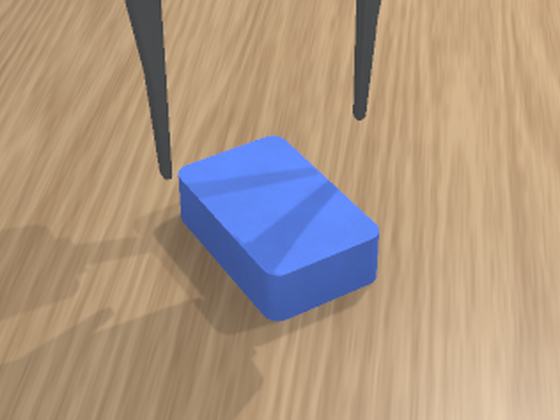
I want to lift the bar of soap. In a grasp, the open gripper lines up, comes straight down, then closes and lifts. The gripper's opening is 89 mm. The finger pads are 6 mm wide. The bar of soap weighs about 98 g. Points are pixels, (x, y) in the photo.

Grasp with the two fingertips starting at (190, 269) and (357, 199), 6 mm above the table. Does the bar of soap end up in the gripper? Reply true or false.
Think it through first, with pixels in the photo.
Way in: clear.
The fingers overlap it by 19 mm from their tips.
Width at the pads: 55 mm
Once gripped, the pads press on it head-on.
Weight: about 98 g
Center of mass: (275, 222), 1 mm horizontally from the middle of where it's gripped
The pads can hold that.
Answer: true
